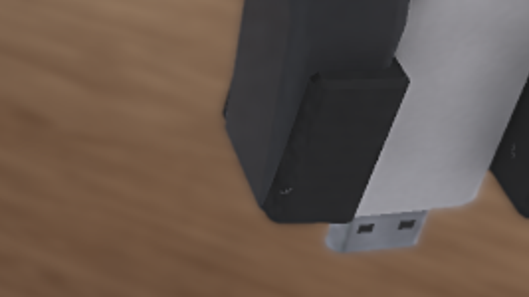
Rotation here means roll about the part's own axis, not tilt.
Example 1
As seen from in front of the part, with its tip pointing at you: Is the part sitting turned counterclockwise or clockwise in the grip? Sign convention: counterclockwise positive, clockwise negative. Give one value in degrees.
-5
